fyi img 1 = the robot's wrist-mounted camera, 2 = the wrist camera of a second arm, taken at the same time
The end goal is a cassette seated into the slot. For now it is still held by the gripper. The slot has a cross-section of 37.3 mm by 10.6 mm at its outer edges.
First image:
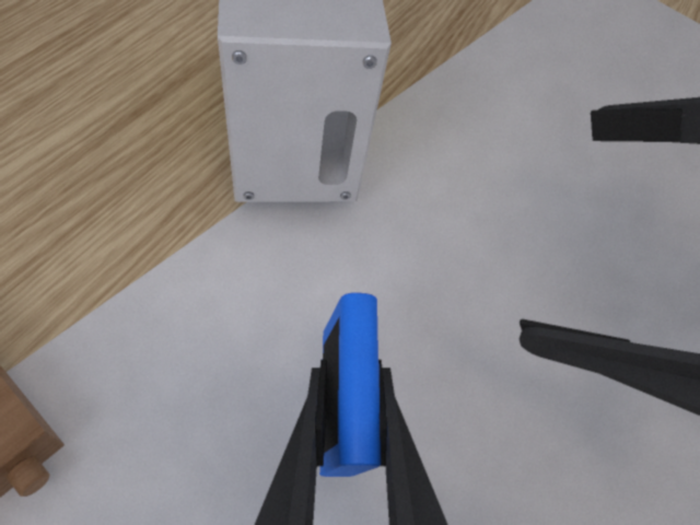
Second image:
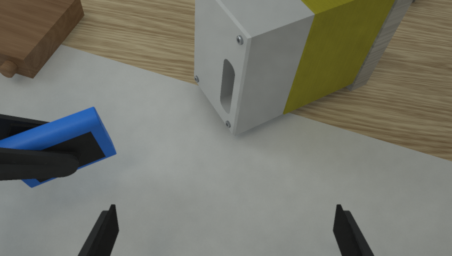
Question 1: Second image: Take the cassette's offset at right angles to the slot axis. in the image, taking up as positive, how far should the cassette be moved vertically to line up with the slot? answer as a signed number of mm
-2.1 mm
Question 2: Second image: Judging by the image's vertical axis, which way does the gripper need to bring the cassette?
Down
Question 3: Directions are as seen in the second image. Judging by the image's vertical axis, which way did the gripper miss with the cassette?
Up
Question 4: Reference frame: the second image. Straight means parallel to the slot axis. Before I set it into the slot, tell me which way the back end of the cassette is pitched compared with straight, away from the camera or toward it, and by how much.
Away from the camera by 7°
